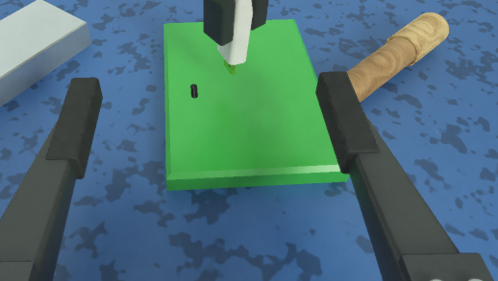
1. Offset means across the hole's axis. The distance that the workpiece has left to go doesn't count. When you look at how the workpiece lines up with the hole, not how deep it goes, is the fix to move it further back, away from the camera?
No
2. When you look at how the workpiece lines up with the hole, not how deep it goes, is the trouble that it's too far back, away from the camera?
Yes
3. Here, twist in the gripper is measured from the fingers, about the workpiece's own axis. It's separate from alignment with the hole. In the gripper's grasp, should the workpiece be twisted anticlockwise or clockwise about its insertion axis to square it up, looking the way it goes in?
Anticlockwise
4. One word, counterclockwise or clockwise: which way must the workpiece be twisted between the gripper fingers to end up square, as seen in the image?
counterclockwise
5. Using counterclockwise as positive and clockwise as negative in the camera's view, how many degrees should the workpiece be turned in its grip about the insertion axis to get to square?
+15°
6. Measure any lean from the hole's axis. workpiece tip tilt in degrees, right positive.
-2
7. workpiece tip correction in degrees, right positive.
2
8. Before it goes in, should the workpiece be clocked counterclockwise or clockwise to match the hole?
clockwise
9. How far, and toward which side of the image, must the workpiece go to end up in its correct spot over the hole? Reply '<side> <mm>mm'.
left 14.5mm
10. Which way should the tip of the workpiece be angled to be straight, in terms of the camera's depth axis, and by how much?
Away from the camera, 3°
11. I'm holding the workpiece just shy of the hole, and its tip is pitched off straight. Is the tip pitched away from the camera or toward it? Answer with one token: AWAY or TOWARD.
TOWARD
